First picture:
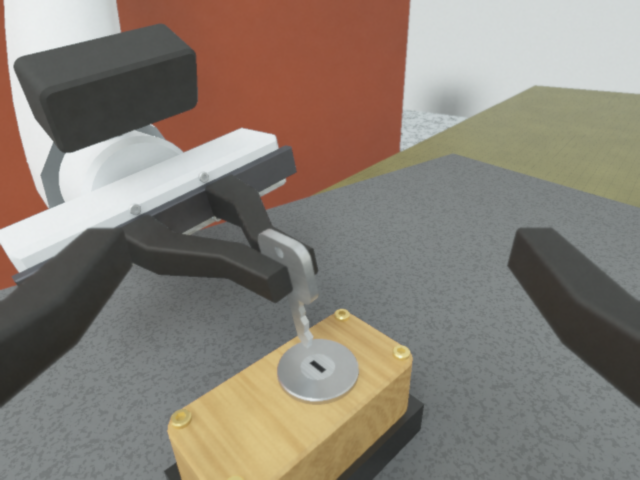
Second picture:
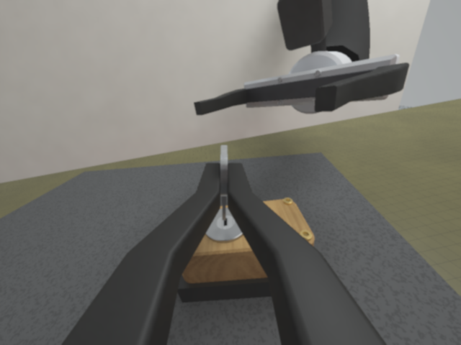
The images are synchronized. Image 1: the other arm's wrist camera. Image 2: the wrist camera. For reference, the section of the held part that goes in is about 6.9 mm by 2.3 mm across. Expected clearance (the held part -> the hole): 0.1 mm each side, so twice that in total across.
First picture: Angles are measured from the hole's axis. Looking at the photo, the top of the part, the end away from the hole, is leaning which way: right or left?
left
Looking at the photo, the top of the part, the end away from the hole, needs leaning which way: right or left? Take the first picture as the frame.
right
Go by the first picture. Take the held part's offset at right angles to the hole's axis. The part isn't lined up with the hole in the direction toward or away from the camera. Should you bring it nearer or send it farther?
Nearer
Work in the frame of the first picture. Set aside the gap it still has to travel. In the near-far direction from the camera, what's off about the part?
It's too far from the camera.
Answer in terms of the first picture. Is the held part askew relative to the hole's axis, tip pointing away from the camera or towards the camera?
Away
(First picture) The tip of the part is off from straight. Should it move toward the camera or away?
toward
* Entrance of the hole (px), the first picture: (317, 366)
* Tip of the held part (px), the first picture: (308, 345)
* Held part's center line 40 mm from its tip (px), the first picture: (285, 259)
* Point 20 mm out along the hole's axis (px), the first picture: (316, 325)
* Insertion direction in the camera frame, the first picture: [0.02, 0.87, 0.49]
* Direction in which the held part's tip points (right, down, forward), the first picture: [0.17, 0.83, 0.53]
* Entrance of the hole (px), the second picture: (225, 222)
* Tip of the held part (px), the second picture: (224, 219)
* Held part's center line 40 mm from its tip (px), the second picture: (224, 165)
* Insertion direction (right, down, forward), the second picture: [0.15, 0.89, 0.44]
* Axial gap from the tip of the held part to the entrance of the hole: 7.4 mm
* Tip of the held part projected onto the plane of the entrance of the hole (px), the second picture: (225, 227)
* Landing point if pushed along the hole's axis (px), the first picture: (308, 359)
